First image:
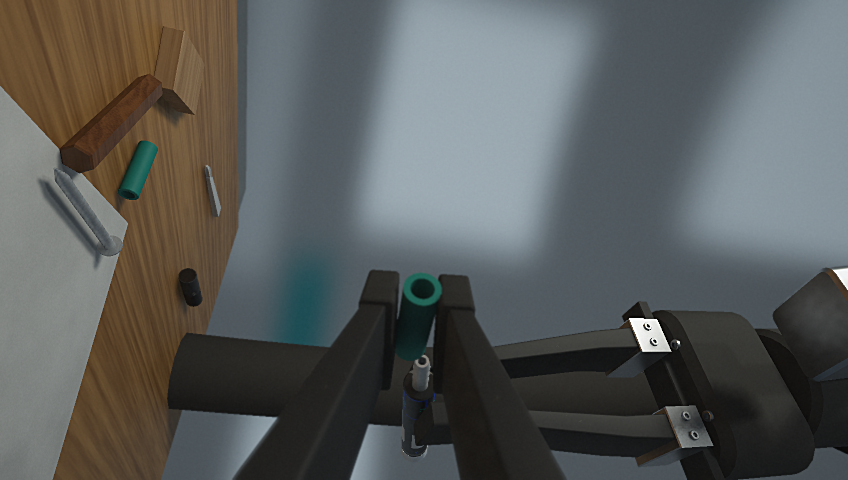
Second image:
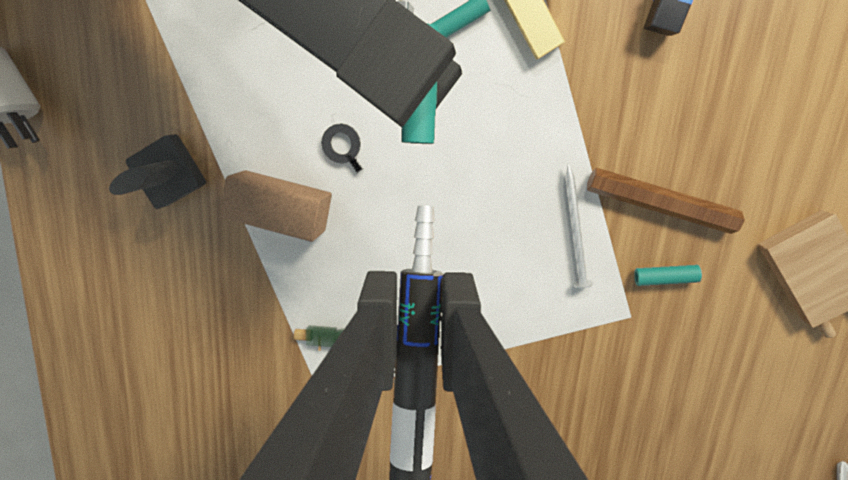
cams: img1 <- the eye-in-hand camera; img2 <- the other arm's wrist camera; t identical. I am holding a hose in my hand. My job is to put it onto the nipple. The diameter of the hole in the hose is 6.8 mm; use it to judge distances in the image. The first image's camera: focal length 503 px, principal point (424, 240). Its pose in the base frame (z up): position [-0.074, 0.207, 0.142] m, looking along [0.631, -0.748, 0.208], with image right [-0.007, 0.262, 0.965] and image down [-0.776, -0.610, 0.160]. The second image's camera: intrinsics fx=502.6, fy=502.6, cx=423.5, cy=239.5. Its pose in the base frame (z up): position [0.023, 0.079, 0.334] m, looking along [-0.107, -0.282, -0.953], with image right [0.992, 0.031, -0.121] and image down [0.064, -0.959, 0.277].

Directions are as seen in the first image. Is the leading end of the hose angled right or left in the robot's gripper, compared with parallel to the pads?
Left
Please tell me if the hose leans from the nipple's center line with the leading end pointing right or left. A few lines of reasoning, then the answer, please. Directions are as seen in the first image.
Leading end at (409, 346)
30 mm back along its center line: (420, 297)
If it were straight, that would be at (411, 296)
The difference has a component of 8.8 px right
At about 3.6 px/mm, that's 8.8 / 3.6 = 2.4 mm
Its tail end leans asin(2.4 / 30) = 5° that way, so its leading end points left
So: Left
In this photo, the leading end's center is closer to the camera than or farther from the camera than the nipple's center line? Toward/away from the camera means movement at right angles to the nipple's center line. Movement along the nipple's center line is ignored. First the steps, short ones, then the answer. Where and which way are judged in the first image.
The first image: leading end at (409, 346), nipple at (422, 361)
The second image: leading end at (417, 143), nipple at (425, 205)
Let g be the gap along the axis, d the offset away from the first image's camera, and s the offset to the right in the first image
s ≈ -4.6 mm
In the first image it looks 4.2 mm out along the axis: 0.43 g + 0.9 d + 0.03 s = 4.2
In the second image it looks 19.2 mm out along the axis: 1.0 g = 19.2
Solving: g = 19.2 mm, d = -4.4 mm
So: Closer
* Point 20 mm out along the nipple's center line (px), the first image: (424, 334)
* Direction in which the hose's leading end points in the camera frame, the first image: [-0.12, 0.62, 0.77]
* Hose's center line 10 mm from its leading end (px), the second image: (418, 110)
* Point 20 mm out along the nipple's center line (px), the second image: (429, 139)
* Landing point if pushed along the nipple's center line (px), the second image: (414, 205)
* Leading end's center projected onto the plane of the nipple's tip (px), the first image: (408, 371)
